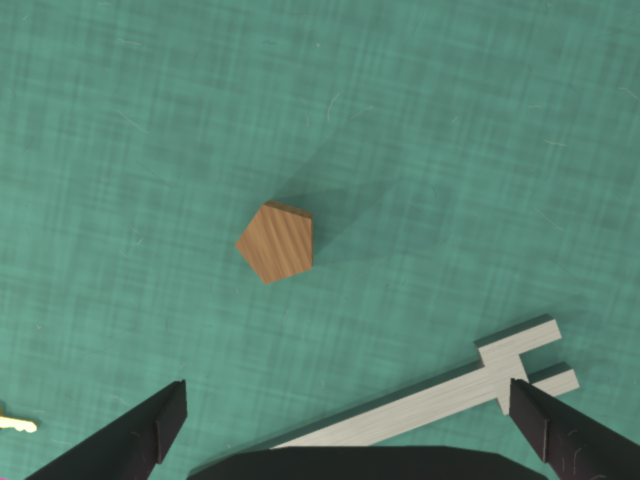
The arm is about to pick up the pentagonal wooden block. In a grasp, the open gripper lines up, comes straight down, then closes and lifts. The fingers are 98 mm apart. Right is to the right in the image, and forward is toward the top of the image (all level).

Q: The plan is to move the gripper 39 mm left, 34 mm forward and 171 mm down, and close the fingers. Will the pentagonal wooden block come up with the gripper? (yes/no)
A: yes

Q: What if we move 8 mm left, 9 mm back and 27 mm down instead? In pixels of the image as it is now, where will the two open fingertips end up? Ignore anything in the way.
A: (186, 388) and (460, 386)

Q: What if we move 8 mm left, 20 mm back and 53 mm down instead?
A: (203, 387) and (443, 385)

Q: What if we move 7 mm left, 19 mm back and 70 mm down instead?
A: (214, 368) and (436, 367)

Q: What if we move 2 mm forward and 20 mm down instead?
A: (202, 366) and (489, 364)

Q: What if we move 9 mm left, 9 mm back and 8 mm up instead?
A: (149, 438) and (485, 437)

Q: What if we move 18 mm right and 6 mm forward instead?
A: (244, 378) and (570, 376)
